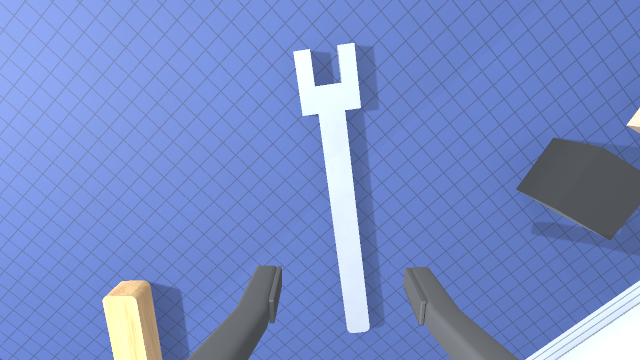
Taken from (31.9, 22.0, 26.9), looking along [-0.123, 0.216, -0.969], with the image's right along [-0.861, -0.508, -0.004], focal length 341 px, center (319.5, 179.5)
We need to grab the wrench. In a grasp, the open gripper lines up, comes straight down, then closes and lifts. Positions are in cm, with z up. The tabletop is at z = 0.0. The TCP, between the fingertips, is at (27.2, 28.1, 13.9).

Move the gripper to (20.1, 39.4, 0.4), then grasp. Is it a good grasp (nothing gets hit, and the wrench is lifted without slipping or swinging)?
No.
